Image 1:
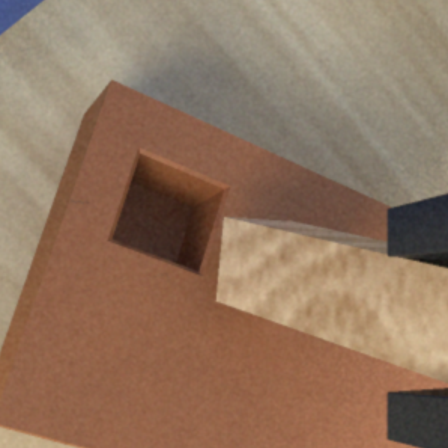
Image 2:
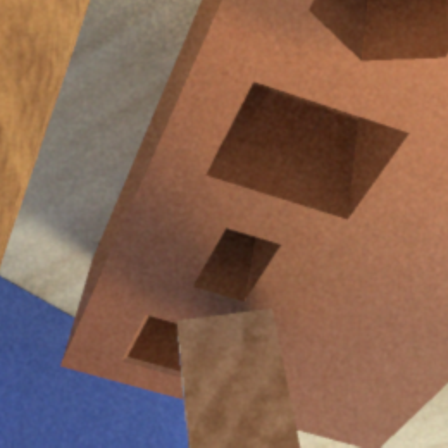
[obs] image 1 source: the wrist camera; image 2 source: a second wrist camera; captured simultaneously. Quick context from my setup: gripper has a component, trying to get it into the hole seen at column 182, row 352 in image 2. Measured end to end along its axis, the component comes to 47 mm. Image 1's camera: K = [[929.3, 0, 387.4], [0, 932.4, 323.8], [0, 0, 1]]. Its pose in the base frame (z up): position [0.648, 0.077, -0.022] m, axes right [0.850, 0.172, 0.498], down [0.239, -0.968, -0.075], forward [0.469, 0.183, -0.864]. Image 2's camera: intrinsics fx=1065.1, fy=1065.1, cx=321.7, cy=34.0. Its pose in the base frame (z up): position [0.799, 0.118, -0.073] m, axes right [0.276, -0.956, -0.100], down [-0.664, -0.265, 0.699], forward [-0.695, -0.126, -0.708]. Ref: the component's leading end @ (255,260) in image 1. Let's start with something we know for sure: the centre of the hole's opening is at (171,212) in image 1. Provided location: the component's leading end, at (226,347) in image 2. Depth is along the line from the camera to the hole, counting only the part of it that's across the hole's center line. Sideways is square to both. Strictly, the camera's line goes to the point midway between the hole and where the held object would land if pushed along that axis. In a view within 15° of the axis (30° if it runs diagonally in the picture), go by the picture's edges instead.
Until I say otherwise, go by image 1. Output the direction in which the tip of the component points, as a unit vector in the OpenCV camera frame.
[-0.67, -0.21, 0.72]
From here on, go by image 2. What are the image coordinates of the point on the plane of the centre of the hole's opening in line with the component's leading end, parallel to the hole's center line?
(231,317)
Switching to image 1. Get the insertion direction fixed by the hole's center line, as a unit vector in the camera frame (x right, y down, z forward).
[-0.50, 0.07, 0.86]
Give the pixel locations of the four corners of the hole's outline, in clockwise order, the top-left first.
(141,152), (226,188), (200,271), (112,238)
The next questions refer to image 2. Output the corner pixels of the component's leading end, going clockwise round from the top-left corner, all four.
(177,320), (272,308), (272,372), (181,385)
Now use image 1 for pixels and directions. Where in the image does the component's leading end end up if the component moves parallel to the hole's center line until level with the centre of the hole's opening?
(244,264)
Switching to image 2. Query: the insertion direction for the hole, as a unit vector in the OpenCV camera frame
[0.10, -0.70, 0.71]
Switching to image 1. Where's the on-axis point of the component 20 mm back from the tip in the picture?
(354,288)
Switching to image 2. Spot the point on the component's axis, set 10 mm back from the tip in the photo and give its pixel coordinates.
(237,420)
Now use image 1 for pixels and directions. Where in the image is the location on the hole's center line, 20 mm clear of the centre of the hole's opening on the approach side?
(225,179)
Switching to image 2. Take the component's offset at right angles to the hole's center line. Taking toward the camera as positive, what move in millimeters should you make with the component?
-10 mm
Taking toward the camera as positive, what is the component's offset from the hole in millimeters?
10 mm
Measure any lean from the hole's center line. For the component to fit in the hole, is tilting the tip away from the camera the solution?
No
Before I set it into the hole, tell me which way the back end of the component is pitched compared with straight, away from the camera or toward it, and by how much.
Toward the camera by 15.2°
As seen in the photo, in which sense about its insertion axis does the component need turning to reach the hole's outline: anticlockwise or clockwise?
clockwise
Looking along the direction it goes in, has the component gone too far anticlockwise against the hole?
Yes
